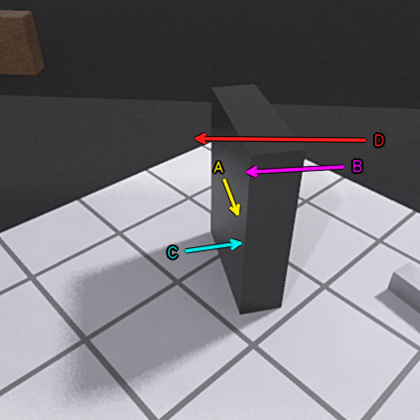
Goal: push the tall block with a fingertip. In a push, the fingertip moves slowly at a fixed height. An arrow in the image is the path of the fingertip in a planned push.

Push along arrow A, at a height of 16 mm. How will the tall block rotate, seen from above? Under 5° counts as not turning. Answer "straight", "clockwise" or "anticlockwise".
straight
